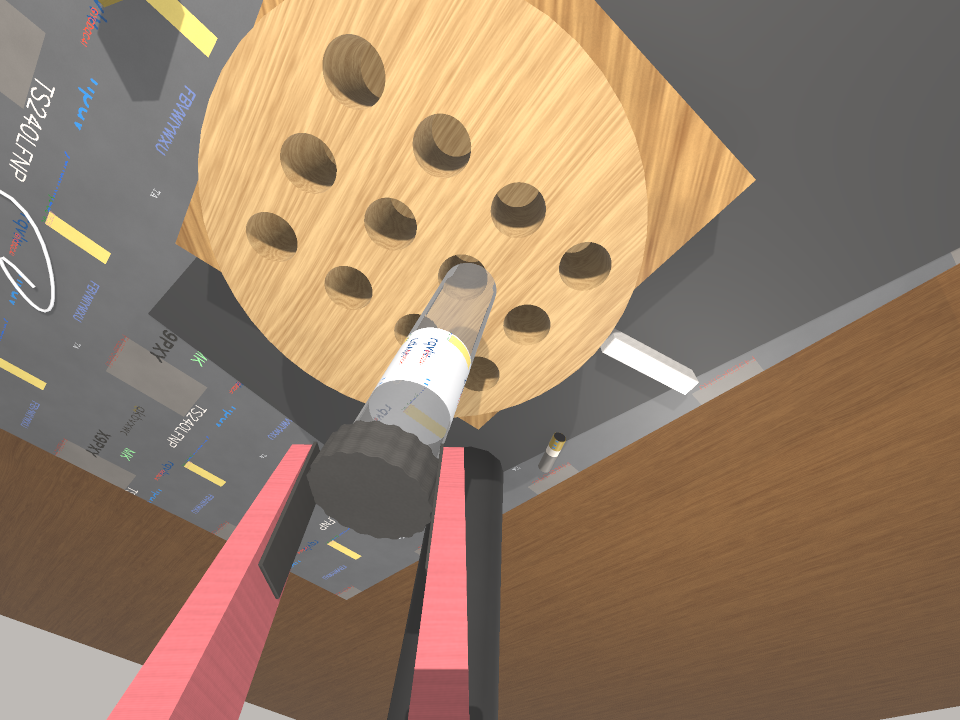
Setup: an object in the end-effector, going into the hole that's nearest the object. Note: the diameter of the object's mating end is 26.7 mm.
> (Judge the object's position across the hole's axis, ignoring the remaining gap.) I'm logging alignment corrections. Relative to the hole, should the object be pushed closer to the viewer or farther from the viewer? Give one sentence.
It should be pushed farther from the viewer.
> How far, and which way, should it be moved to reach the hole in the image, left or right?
4.8 mm left
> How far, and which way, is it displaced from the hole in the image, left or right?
4.8 mm right
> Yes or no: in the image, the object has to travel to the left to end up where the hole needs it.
Yes
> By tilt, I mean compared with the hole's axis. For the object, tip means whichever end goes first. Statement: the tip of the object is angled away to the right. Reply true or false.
true
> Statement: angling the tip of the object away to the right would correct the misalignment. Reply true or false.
false
